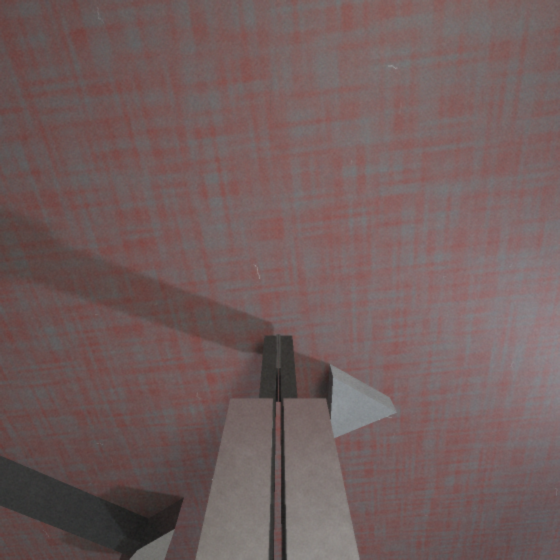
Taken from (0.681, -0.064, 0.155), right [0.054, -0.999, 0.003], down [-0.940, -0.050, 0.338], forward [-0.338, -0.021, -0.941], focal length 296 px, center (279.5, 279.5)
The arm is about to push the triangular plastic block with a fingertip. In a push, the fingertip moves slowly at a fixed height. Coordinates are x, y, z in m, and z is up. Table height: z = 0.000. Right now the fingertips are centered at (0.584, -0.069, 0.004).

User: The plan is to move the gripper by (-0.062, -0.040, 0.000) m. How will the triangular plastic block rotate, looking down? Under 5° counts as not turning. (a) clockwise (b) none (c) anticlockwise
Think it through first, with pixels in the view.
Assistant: The push goes from (278, 349) to (333, 432).
In the view, it goes mostly down.
The center of mass is at (350, 403).
The push's line passes left of the center of mass.
Pushing down, left of the center of mass, turns it counterclockwise.
Answer: c
